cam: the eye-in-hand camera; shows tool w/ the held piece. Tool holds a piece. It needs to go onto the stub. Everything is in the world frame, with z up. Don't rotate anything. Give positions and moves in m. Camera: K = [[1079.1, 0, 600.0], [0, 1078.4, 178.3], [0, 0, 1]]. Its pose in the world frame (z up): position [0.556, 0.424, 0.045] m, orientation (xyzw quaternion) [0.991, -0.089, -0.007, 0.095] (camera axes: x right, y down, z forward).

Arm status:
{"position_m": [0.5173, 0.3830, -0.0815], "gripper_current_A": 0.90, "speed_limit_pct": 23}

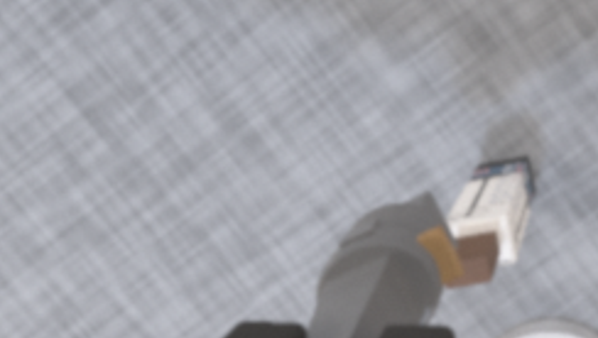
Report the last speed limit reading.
23%
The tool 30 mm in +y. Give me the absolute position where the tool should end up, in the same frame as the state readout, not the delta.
[0.5173, 0.4130, -0.0815]
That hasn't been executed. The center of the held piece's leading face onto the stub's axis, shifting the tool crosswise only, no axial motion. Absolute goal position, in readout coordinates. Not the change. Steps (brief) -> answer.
Now at [0.5173, 0.3830, -0.0815]
Move by [0.0069, -0.0110, 0.0000]
x: 0.5173 + 0.0069 = 0.5242
y: 0.3830 - 0.0110 = 0.3720
z: -0.0815 + 0.0000 = -0.0815
=> [0.5242, 0.3720, -0.0815]
